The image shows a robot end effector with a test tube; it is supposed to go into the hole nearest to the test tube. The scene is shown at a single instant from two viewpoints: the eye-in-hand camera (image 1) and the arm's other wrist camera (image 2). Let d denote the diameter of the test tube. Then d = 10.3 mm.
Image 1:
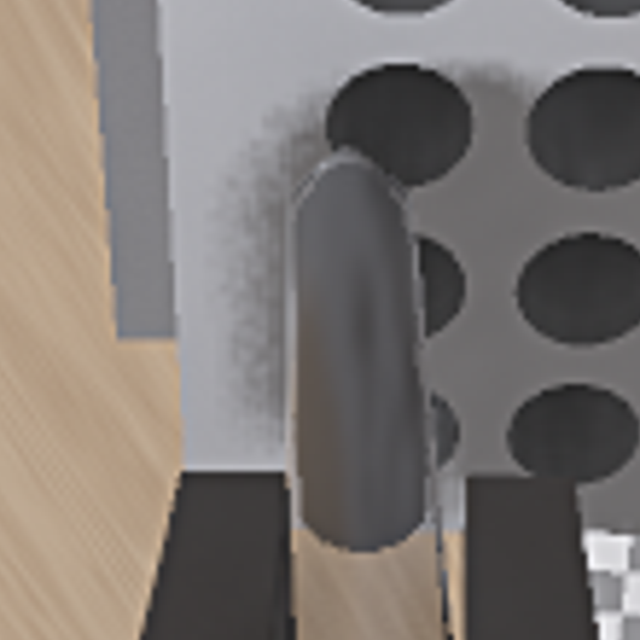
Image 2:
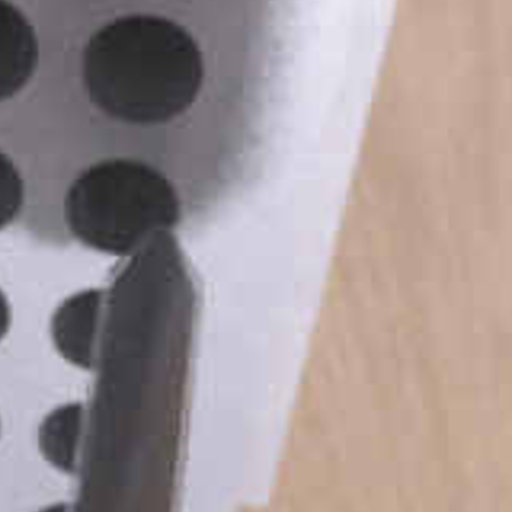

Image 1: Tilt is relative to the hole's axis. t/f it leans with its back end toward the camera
true
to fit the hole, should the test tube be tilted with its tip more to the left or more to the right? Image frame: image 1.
right
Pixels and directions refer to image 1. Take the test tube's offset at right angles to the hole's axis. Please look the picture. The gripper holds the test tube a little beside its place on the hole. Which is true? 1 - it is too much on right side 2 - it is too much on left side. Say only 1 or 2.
2
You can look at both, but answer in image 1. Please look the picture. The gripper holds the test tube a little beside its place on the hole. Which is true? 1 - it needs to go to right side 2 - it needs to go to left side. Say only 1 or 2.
1
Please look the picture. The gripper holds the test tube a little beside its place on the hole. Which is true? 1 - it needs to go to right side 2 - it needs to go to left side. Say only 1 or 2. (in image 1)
1
